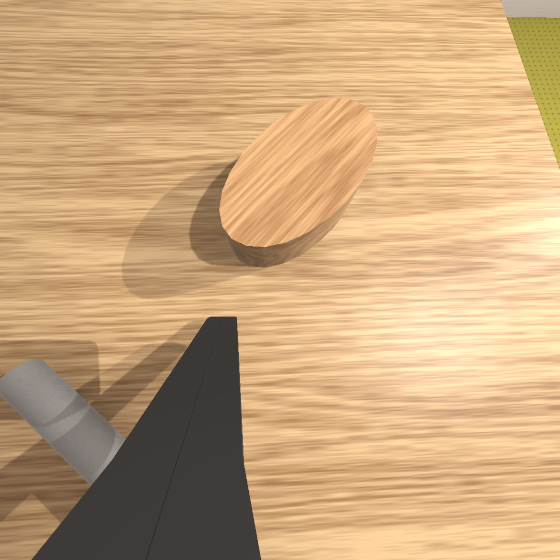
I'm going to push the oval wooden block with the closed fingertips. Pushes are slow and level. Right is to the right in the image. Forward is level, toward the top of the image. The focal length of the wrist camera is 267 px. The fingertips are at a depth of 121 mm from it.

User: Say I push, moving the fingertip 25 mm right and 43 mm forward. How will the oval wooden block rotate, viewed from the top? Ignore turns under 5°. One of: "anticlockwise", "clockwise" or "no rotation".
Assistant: no rotation

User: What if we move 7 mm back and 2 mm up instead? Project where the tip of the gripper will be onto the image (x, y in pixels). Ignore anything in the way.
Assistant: (221, 336)

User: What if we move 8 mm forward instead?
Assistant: (224, 302)

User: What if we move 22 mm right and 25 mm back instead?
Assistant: (271, 379)
